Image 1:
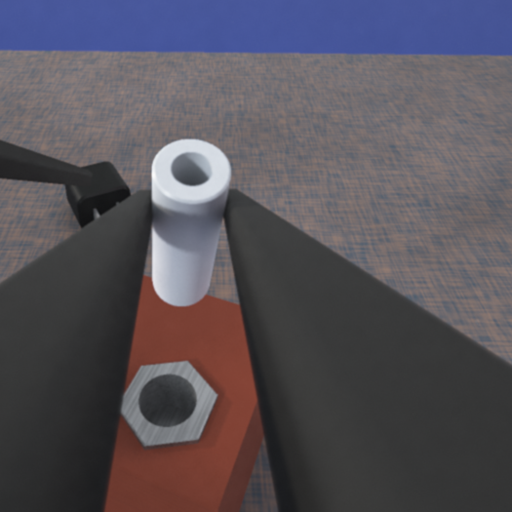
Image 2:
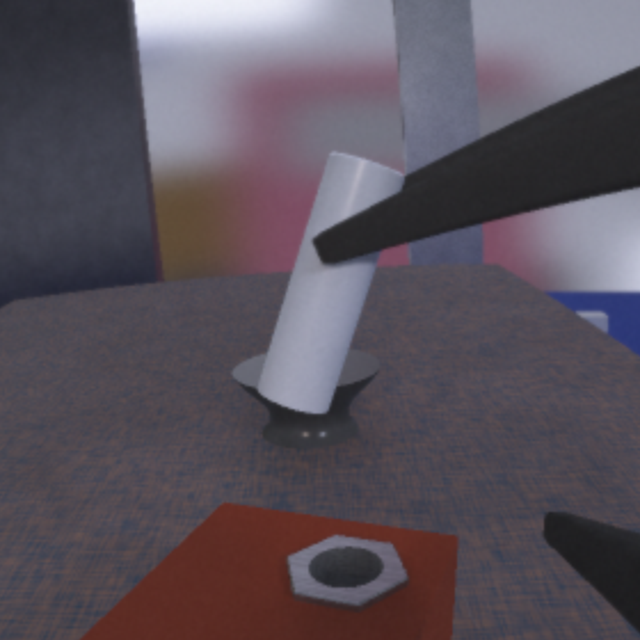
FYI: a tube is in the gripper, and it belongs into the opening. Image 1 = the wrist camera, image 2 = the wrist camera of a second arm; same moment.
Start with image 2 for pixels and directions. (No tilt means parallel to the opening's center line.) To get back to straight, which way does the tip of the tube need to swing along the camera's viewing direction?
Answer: Away from the camera
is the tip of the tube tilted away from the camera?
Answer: no
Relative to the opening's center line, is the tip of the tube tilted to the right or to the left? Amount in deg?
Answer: left, 21°
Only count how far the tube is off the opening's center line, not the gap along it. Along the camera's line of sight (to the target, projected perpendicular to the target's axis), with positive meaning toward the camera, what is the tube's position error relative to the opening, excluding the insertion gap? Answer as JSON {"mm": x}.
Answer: {"mm": -4.3}
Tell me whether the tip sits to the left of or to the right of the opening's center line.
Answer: left
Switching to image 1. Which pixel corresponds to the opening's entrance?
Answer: (167, 399)
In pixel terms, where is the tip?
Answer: (181, 278)
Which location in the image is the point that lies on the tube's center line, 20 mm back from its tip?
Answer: (184, 242)
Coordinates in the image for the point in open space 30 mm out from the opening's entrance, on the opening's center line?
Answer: (164, 328)
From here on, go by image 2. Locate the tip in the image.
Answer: (292, 398)
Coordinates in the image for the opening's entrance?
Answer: (346, 566)
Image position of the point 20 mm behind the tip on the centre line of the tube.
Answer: (322, 305)
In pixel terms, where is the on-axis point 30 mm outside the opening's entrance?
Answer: (340, 441)
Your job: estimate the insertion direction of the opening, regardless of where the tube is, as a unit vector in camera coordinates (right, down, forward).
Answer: [0.08, 0.90, 0.43]
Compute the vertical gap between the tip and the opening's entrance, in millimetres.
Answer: 38.4 mm
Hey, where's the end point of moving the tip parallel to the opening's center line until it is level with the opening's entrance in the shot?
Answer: (304, 558)
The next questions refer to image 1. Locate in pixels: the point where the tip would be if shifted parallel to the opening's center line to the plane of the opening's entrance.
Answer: (183, 371)
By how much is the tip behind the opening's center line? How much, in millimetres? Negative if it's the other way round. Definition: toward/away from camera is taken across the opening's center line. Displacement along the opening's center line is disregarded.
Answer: 8.9
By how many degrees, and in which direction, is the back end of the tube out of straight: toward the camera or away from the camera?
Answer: 21°, toward the camera
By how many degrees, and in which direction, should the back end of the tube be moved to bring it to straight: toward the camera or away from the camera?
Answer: 21°, away from the camera
